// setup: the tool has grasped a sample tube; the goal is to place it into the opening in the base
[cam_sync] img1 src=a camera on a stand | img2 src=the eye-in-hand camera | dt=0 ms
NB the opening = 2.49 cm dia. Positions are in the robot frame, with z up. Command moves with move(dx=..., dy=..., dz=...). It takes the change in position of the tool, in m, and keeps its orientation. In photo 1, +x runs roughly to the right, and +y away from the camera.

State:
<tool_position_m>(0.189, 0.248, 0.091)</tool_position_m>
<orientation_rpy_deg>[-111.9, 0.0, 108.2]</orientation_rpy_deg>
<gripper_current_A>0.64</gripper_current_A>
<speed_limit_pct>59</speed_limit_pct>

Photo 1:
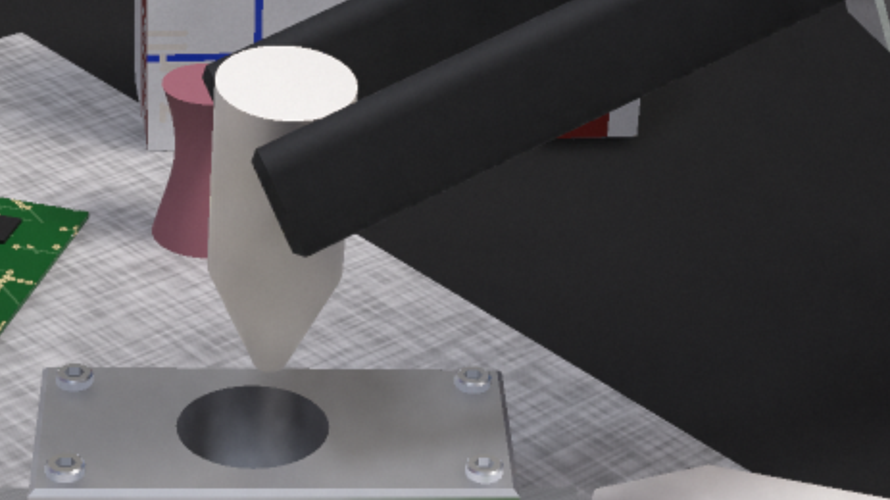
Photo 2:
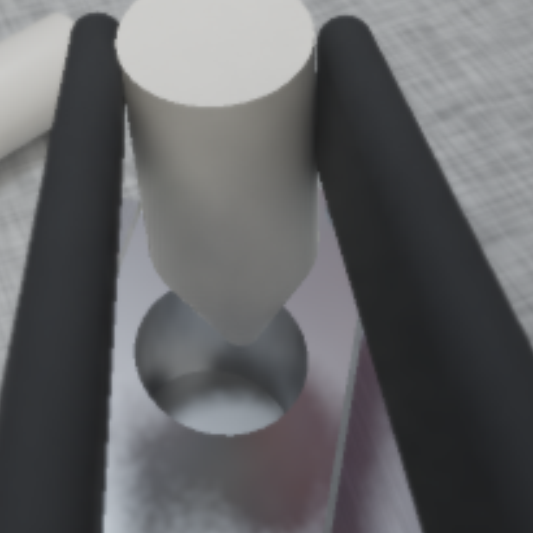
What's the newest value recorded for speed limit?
59%
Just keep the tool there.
move(dx=0.000, dy=0.000, dz=0.000)
